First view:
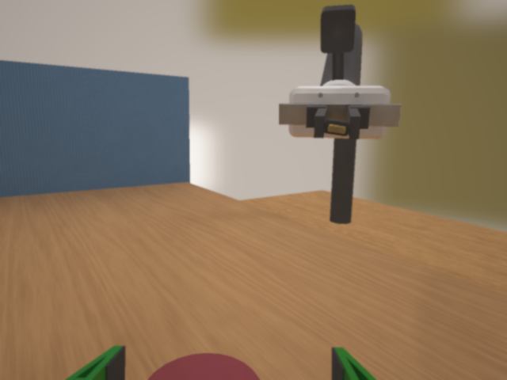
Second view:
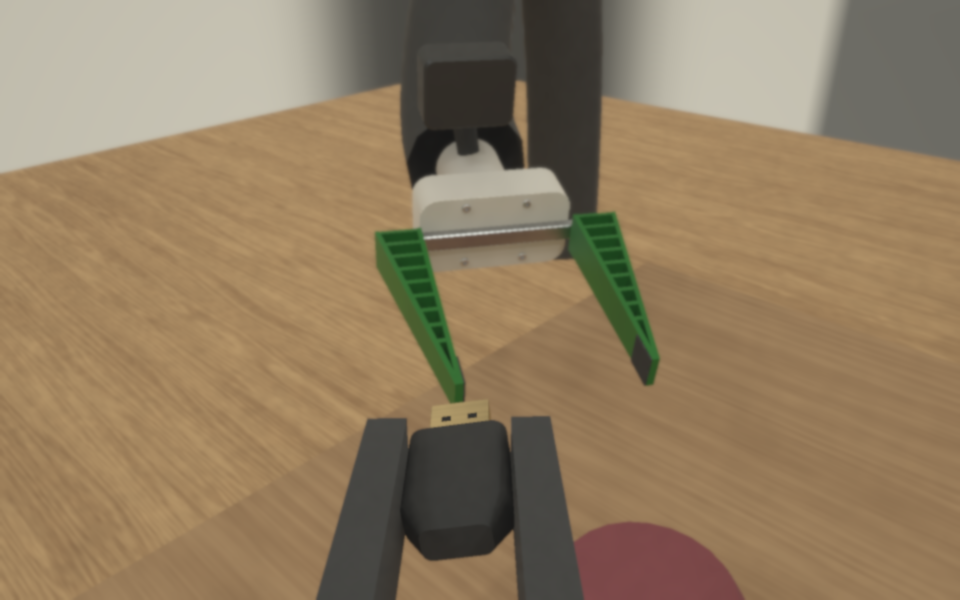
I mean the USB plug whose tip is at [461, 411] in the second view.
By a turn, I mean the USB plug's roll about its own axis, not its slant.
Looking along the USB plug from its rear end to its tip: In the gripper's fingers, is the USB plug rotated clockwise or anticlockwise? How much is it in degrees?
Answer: anticlockwise, 8 degrees
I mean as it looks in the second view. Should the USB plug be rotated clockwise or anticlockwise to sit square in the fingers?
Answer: clockwise
